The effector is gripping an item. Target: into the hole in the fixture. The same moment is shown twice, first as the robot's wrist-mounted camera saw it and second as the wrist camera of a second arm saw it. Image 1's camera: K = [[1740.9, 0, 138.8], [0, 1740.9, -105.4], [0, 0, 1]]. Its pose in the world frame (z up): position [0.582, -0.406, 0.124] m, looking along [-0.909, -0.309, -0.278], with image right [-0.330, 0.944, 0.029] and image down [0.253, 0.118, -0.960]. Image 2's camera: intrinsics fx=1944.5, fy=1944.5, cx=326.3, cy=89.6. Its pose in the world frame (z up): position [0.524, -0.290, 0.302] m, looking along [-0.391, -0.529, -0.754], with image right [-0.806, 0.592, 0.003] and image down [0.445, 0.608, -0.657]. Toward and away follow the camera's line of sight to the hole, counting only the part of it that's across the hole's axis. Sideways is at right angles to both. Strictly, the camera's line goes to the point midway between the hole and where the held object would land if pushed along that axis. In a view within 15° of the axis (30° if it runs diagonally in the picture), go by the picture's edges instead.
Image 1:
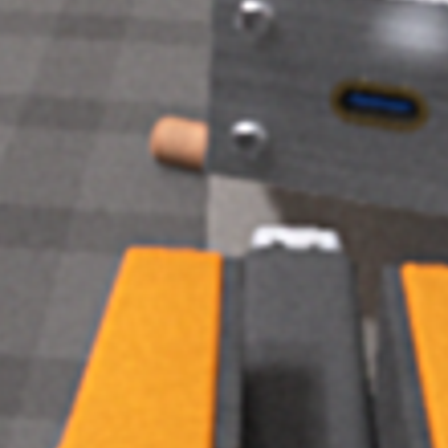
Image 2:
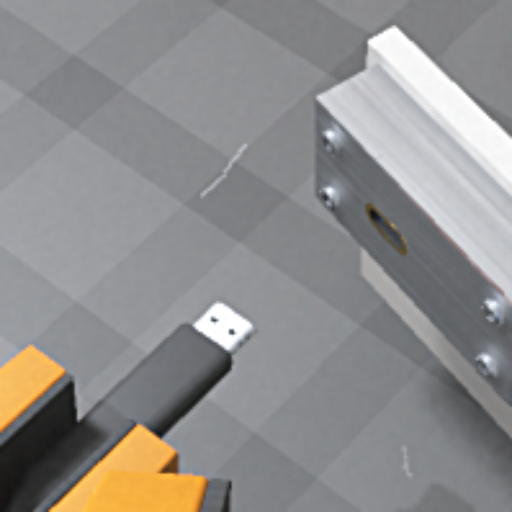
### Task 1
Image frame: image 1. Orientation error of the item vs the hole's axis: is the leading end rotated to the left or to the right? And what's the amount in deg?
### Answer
left, 13°

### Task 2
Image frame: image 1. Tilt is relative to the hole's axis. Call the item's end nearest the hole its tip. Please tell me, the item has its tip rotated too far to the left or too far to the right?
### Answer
Too far to the left.

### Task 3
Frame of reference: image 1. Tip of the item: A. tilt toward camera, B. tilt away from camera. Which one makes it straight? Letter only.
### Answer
A

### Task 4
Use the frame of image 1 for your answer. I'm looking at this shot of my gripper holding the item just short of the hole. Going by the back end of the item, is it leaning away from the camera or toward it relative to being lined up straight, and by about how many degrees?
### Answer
Toward the camera, 9°

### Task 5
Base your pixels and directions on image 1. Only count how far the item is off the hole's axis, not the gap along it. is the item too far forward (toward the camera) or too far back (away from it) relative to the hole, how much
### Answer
too far back, 4.0 mm

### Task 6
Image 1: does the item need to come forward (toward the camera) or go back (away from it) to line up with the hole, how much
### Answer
forward, 4.0 mm
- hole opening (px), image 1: (378, 105)
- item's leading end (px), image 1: (296, 240)
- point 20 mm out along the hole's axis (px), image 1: (338, 177)
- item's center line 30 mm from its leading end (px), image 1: (303, 397)
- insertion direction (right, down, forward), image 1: [0.33, -0.25, 0.91]
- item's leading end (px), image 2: (236, 317)
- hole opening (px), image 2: (386, 229)
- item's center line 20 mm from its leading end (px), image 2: (152, 398)
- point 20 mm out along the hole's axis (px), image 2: (285, 288)
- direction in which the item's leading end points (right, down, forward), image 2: [0.62, -0.56, 0.55]
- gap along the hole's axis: 28.1 mm
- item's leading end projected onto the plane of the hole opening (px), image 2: (377, 233)
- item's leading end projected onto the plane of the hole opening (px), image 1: (358, 131)
